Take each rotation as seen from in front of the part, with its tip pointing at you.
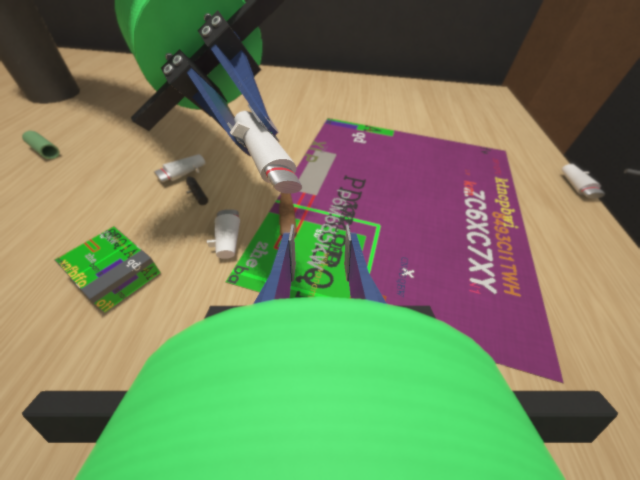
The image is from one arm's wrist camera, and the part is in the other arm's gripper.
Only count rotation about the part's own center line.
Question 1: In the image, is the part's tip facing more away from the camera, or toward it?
Toward
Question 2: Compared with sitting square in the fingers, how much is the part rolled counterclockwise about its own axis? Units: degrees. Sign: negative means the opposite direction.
17
